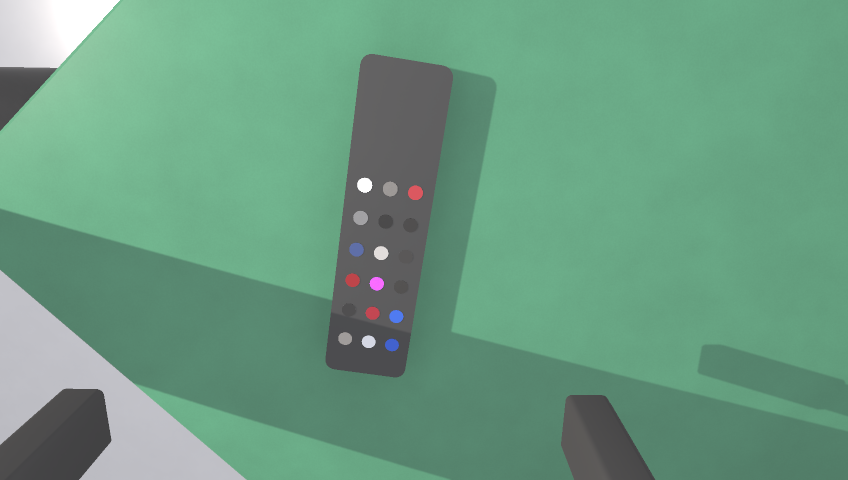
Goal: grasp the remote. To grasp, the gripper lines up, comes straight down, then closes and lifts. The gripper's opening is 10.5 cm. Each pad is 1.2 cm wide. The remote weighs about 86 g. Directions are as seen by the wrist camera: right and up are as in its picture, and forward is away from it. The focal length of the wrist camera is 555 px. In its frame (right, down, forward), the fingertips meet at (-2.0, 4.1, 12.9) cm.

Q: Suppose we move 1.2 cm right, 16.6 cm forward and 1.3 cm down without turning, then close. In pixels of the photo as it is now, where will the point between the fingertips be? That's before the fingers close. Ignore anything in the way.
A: (407, 343)

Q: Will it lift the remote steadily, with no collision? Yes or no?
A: Yes

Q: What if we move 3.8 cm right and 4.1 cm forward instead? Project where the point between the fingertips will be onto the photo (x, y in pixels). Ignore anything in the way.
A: (482, 375)

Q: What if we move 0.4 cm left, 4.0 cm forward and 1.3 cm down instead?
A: (342, 418)

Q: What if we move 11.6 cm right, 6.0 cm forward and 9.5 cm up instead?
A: (705, 80)

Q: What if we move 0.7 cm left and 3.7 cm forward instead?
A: (334, 378)

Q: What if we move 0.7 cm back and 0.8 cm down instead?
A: (332, 463)
